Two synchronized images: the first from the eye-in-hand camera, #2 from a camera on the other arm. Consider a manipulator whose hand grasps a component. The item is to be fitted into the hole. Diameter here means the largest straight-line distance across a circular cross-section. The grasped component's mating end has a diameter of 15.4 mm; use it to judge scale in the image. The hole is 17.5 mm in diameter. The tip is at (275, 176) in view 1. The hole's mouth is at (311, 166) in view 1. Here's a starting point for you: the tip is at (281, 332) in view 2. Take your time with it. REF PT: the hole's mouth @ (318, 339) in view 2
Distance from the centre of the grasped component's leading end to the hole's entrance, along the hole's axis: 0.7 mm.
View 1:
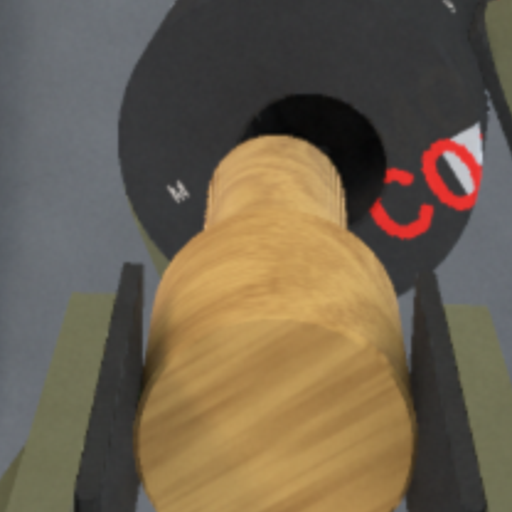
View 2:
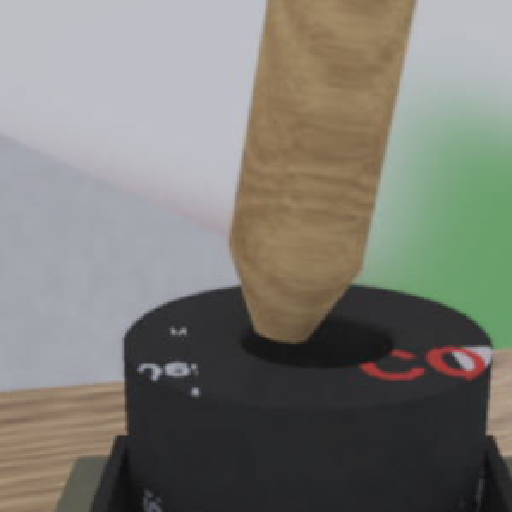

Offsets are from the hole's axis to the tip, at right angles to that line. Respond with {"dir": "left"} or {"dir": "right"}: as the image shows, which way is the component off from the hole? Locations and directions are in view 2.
{"dir": "left"}

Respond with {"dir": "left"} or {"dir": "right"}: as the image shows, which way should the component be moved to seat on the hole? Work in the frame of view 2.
{"dir": "right"}

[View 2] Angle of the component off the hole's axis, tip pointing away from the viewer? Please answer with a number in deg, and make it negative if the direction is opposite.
-2

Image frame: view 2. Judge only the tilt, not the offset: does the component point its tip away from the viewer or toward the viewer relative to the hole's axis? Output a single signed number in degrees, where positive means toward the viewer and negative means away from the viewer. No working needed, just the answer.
+2

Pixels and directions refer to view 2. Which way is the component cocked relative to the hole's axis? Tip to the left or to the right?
Left

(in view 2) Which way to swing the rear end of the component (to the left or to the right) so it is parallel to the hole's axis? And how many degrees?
10 deg left
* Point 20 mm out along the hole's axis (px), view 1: (288, 236)
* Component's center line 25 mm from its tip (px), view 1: (275, 249)
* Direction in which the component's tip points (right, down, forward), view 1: [0.00, -0.38, 0.92]
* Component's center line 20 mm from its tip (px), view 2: (312, 159)
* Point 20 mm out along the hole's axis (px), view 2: (322, 164)
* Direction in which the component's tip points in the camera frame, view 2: [-0.17, 0.89, 0.42]
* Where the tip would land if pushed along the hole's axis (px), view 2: (281, 338)
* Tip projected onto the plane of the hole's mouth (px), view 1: (276, 174)
